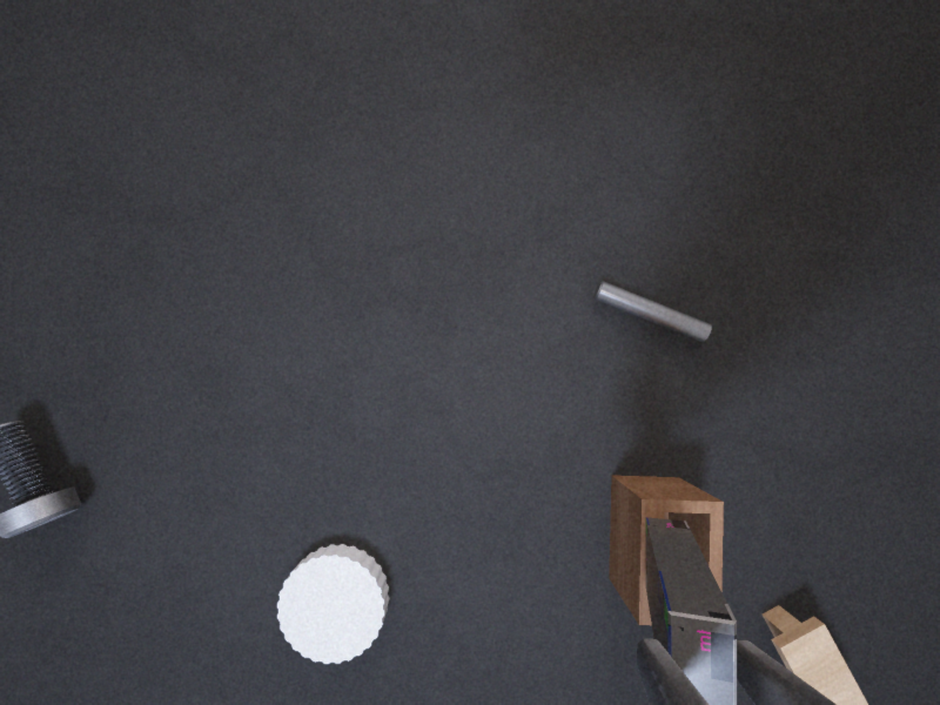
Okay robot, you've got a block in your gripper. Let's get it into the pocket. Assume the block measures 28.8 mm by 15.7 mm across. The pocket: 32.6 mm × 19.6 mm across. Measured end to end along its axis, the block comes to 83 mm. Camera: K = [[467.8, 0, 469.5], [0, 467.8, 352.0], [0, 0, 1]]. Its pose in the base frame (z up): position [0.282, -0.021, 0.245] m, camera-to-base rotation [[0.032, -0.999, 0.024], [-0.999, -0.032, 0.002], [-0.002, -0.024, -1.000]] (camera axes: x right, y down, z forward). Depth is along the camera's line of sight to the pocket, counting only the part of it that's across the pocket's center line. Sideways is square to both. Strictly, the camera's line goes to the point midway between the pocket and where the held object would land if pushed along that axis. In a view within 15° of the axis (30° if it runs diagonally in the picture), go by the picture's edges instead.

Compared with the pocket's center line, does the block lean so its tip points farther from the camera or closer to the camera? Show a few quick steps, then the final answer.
Tip at [665, 553]
50 mm back along its center line: [682, 611]
If it were straight, that would be at [731, 618]
The difference has a component of 36.3 px closer to the camera
At about 3.21 px/mm, that's 36.3 / 3.21 = 11.3 mm
Its back end leans asin(11.3 / 50) = 13° that way, so its tip points farther from the camera
So: farther
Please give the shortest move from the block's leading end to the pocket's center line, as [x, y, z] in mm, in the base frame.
[-0.2, -10.5, 0.0]
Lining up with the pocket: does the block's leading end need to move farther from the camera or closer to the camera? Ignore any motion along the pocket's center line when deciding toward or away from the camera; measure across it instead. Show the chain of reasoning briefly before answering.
Tip at [665, 553], pocket at [686, 551]
Gap along the axis ≈ 3.5 mm
Pushed straight in, it lands at [662, 550]
Its miss has a component of 19.2 px closer to the camera
Scale that way ≈ 2.36 px/mm
Offset = 19.2 / 2.36 = 8.1 mm
So: farther
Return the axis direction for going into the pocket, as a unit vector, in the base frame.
[0.00, 0.00, -1.00]
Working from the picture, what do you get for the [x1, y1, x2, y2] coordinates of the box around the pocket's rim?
[662, 512, 710, 590]
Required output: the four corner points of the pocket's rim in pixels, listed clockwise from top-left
[664, 512], [710, 513], [708, 590], [662, 589]
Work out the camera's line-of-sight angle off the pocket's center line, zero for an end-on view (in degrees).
31°
